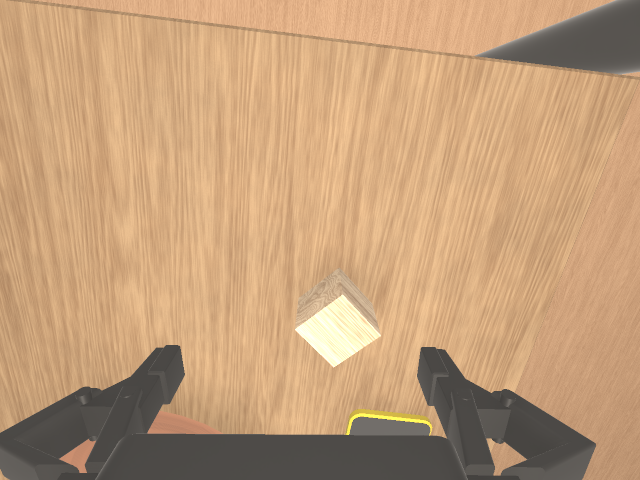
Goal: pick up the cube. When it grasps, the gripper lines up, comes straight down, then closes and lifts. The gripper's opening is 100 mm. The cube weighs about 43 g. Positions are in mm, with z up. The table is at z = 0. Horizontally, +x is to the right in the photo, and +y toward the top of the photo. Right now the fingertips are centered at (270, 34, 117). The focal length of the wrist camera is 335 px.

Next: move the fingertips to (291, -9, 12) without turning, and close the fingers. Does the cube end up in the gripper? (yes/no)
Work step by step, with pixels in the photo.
Open fingertips: (271, 311) and (402, 312)
Their height above the table: 12 mm
Way in: clear.
The fingers overlap it by 30 mm from their tips.
Width at the pads: 57 mm
Once gripped, the pads press on it head-on.
Weight: about 43 g
Center of mass: (336, 315), 3 mm horizontally from the middle of where it's gripped
The pads can hold that.
Answer: yes

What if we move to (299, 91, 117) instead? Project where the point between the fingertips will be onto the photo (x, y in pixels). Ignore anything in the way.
(377, 235)

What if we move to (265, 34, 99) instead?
(292, 335)

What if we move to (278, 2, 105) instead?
(319, 397)

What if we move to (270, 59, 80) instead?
(303, 270)
